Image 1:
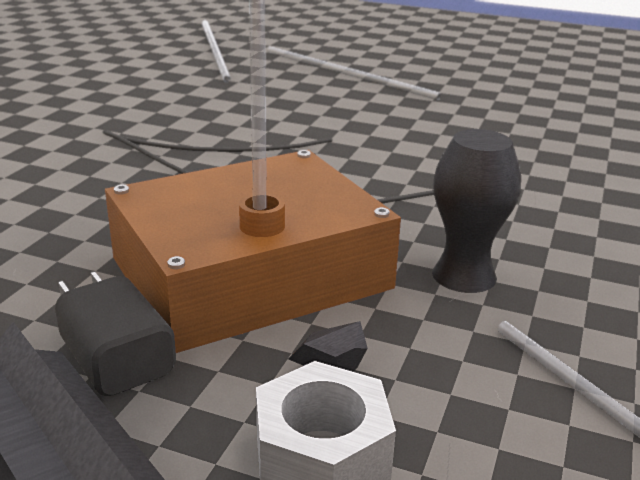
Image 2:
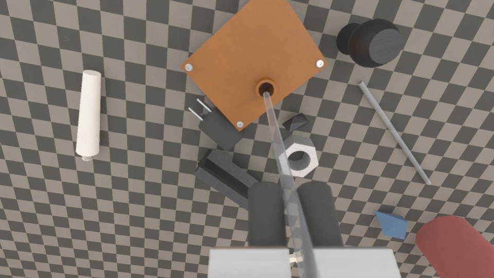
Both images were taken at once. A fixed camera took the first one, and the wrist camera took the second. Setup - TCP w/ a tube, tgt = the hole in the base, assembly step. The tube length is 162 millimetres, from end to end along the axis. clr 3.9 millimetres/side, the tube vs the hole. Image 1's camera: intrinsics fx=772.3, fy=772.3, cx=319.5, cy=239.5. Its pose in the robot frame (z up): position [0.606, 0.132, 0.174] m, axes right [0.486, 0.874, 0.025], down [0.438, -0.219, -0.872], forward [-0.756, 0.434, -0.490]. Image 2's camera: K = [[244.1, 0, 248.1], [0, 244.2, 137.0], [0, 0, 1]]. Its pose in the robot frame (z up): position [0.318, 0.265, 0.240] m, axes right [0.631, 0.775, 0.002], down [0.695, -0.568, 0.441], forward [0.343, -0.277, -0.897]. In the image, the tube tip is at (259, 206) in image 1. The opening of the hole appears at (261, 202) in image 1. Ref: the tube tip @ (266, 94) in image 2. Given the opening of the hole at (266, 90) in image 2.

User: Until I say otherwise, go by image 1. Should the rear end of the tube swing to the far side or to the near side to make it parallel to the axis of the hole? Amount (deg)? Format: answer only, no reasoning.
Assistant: 0 deg
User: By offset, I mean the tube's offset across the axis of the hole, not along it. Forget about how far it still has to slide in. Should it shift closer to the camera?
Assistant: No
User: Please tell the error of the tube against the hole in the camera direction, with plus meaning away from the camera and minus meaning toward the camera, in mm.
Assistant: -3.7 mm
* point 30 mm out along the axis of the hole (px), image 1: (260, 127)
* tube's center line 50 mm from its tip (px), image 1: (257, 76)
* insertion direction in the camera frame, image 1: [-0.02, 0.87, 0.49]
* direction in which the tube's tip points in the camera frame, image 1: [-0.03, 0.87, 0.49]
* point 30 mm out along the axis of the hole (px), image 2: (269, 101)
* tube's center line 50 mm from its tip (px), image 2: (271, 117)
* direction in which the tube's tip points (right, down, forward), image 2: [0.00, -0.45, 0.90]
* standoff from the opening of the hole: 0.2 mm
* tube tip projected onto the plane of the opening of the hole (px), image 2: (266, 94)
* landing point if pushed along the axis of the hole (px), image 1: (259, 207)
